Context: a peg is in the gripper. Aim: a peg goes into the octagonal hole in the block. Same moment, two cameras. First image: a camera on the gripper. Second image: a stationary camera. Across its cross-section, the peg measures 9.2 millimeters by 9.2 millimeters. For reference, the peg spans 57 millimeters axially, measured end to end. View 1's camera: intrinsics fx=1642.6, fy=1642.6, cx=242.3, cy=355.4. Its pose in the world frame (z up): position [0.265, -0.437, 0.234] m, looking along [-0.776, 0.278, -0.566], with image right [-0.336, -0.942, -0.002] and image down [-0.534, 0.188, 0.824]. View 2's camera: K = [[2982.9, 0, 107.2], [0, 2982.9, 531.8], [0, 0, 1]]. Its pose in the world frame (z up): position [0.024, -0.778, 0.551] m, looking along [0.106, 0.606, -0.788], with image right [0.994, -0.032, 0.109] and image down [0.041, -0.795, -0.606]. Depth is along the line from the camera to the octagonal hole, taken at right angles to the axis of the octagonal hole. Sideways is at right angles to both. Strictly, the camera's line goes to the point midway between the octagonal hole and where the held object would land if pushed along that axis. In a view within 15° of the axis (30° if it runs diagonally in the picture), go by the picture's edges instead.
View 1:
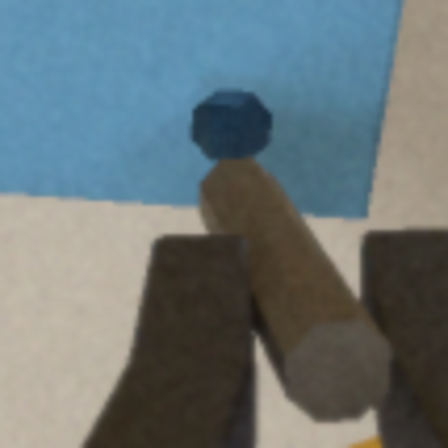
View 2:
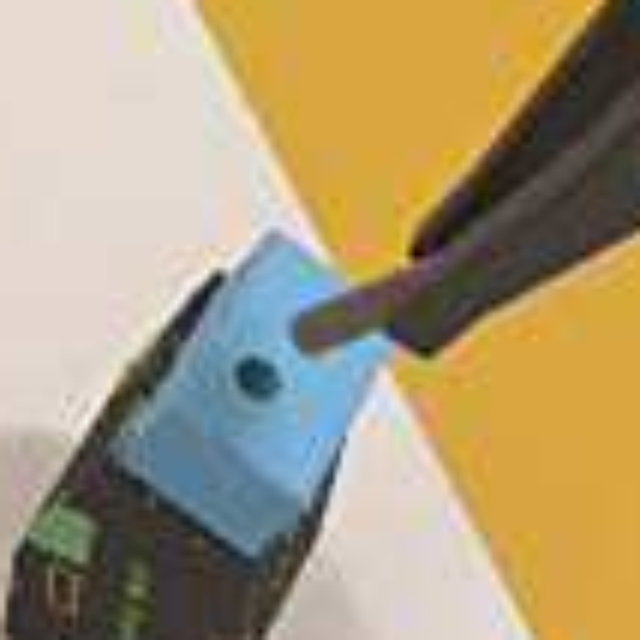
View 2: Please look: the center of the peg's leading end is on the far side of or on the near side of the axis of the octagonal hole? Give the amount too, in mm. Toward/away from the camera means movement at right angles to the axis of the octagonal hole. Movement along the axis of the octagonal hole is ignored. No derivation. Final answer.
0.2 mm to the far side
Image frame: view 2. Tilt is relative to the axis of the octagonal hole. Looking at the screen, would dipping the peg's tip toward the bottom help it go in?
Yes
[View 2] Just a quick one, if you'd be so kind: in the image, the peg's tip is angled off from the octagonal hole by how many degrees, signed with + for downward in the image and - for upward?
-15°
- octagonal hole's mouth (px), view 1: (231, 127)
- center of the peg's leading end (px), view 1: (237, 196)
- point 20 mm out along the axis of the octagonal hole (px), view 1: (236, 203)
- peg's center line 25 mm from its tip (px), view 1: (273, 259)
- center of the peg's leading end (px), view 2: (307, 334)
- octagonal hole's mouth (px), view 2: (257, 378)
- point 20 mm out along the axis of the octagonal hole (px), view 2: (305, 331)
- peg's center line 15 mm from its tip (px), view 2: (355, 314)
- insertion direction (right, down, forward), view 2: [-0.43, 0.42, 0.80]
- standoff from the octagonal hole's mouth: 19.8 mm
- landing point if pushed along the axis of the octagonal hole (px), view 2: (260, 380)
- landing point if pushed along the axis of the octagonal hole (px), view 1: (231, 121)
